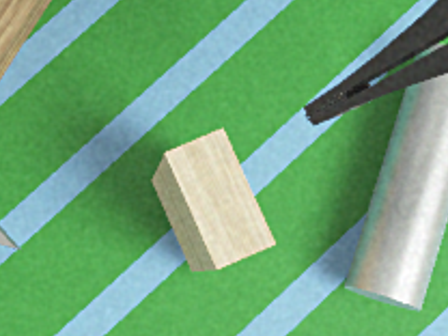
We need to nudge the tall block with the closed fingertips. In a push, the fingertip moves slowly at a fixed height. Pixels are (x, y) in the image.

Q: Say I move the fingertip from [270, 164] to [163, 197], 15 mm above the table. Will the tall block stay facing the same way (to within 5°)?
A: No
